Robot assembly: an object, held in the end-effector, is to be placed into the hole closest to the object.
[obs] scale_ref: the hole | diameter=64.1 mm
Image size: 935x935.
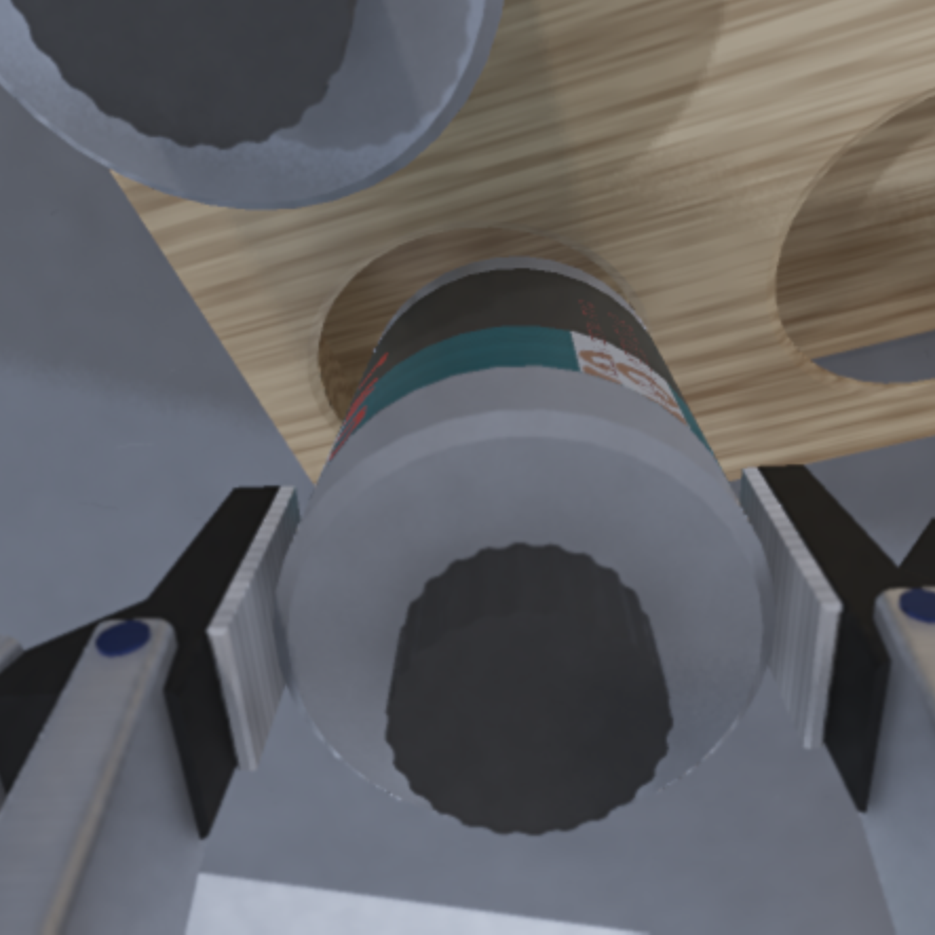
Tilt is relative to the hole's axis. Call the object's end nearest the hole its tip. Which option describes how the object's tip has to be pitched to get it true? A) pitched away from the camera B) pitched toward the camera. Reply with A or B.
B
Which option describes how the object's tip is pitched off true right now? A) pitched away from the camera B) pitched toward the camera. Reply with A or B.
A
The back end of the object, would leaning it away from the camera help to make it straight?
Yes
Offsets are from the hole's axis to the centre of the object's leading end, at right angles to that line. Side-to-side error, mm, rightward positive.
6.1 mm
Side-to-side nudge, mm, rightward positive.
-6.1 mm
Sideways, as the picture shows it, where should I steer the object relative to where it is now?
Further left
